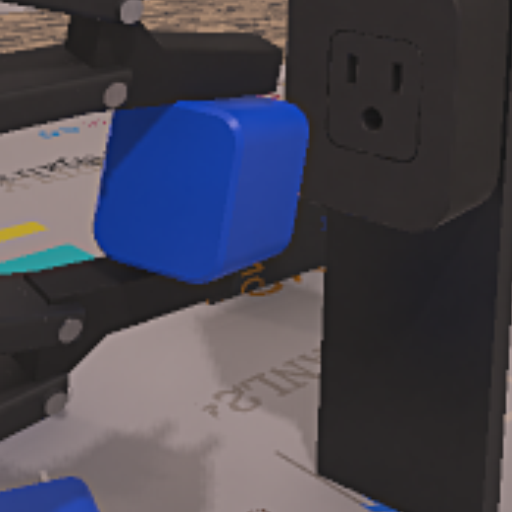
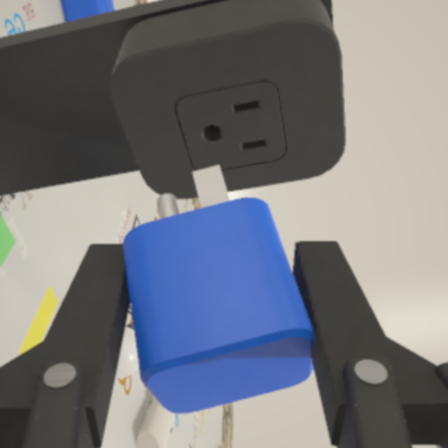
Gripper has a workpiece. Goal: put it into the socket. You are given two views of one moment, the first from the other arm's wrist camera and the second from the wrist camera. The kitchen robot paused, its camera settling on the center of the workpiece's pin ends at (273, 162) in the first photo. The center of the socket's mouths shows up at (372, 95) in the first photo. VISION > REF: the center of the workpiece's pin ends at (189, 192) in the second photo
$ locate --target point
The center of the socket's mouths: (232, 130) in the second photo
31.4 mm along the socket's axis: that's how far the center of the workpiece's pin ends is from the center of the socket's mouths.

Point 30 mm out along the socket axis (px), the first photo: (295, 119)
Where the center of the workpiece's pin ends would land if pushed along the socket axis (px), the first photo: (355, 133)
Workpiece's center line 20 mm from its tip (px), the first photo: (231, 171)
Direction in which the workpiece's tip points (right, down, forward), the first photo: [0.36, 0.07, 0.93]
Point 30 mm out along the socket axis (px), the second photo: (234, 196)

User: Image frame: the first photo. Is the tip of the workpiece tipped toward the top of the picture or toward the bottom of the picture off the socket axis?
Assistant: Down

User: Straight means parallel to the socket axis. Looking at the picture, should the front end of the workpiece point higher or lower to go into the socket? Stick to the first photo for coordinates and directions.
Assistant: higher
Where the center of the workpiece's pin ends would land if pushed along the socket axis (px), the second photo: (194, 123)

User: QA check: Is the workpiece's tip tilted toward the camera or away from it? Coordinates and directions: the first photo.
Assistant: The tip is tilted 16° away from the camera.

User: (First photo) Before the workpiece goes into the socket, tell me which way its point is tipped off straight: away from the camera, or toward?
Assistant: Away
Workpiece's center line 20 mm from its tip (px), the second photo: (206, 261)

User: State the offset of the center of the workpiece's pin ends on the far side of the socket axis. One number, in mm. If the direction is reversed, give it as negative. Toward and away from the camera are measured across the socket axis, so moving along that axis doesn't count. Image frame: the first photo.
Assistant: 8.3
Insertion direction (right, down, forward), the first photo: [0.57, -0.08, 0.81]

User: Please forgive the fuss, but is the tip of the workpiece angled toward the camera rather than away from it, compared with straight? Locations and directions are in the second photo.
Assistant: Yes
